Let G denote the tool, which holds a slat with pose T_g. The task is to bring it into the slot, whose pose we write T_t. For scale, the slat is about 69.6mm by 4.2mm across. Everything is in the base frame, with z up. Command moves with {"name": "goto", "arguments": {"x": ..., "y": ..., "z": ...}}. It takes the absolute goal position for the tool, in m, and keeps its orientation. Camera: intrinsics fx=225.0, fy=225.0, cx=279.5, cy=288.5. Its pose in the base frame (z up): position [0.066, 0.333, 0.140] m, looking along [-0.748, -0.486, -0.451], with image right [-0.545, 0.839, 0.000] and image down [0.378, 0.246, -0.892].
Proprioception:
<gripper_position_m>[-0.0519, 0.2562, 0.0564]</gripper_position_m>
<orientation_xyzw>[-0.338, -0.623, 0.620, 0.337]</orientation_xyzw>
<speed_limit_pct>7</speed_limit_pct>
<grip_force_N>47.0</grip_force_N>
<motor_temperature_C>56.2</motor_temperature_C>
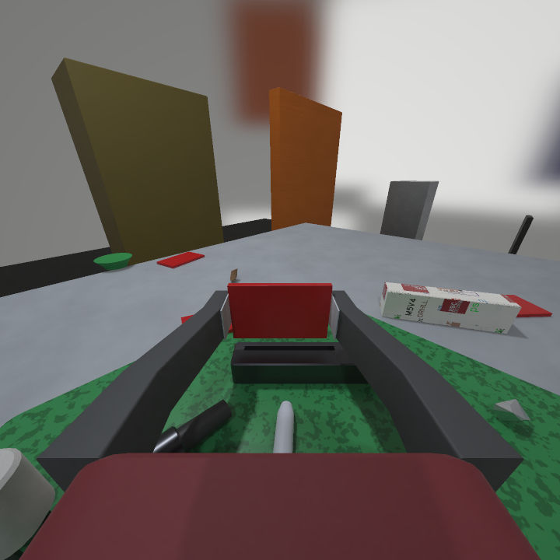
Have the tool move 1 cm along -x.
{"name": "goto", "arguments": {"x": -0.0619, "y": 0.2562, "z": 0.0564}}
